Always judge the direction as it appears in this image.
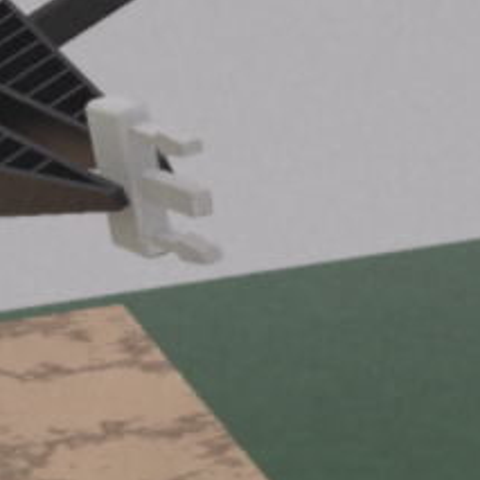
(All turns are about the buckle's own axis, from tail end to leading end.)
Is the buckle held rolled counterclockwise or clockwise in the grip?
Clockwise
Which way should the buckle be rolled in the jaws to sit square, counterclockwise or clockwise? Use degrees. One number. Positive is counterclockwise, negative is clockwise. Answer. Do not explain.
15.9
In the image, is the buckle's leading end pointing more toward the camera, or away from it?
Toward
